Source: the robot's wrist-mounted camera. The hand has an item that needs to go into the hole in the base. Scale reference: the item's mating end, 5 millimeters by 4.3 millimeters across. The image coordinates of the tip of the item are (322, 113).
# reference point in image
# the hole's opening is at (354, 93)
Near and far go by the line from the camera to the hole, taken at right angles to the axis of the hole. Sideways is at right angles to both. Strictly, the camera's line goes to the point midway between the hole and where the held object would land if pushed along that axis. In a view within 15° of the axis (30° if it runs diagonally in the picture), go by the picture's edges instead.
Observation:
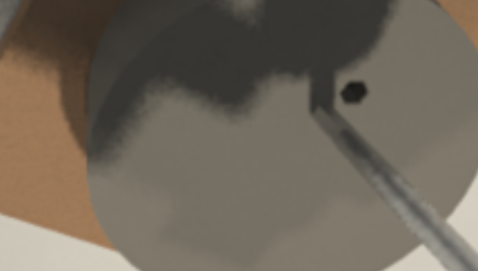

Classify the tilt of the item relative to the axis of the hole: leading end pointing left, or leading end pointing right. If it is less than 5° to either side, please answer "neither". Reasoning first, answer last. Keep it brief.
Leading end at (322, 113)
30 mm back along its center line: (405, 201)
If it were straight, that would be at (373, 217)
The difference has a component of 36.0 px right
At about 6.33 px/mm, that's 36.0 / 6.33 = 5.7 mm
Its rear end leans asin(5.7 / 30) = 11° that way, so its leading end points left
So: left
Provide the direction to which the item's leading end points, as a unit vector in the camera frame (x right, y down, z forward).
[-0.34, -0.50, 0.80]
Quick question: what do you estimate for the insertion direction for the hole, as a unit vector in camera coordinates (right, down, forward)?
[-0.17, -0.59, 0.79]
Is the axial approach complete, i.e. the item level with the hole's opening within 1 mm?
yes
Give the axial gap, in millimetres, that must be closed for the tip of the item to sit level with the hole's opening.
0.5 mm
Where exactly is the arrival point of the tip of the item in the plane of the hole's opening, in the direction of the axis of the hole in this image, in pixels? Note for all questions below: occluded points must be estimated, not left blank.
(321, 112)
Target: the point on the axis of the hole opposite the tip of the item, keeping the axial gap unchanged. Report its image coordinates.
(355, 94)
